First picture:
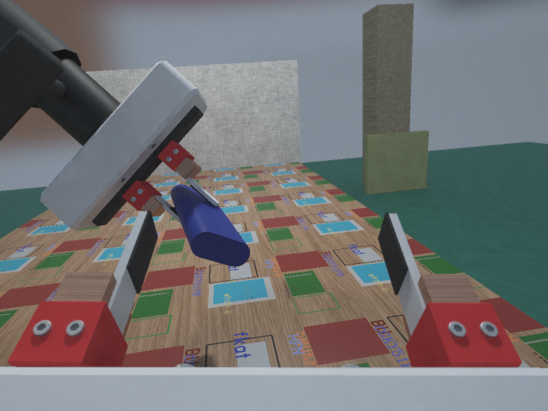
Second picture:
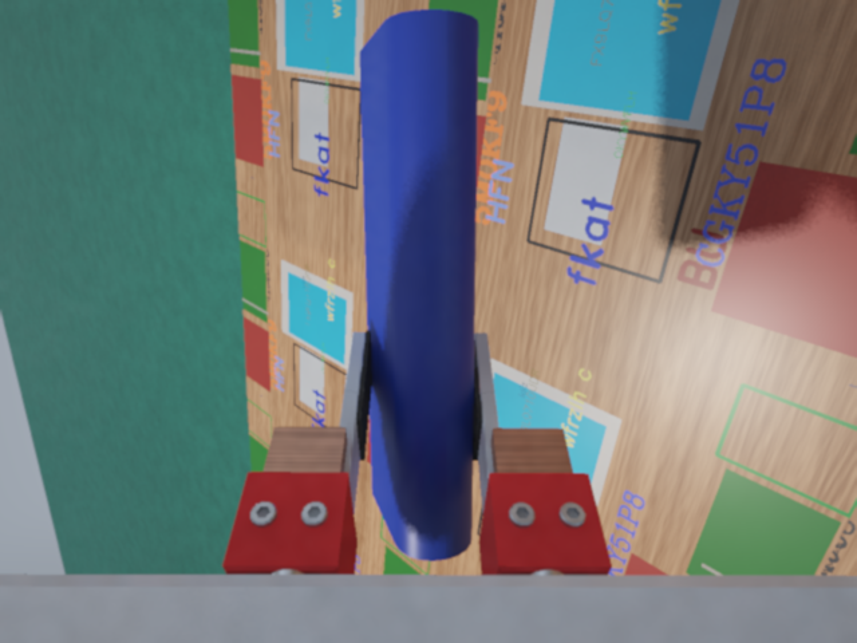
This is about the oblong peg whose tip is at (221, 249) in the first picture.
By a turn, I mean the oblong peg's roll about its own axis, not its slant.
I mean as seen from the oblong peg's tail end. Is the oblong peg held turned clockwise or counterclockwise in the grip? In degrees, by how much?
clockwise, 17.4°
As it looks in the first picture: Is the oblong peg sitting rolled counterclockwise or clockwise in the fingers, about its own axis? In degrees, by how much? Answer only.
counterclockwise, 17.4°
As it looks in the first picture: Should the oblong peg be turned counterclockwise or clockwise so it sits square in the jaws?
clockwise
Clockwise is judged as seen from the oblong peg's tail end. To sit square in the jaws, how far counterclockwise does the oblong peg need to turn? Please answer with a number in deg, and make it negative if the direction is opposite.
17.4
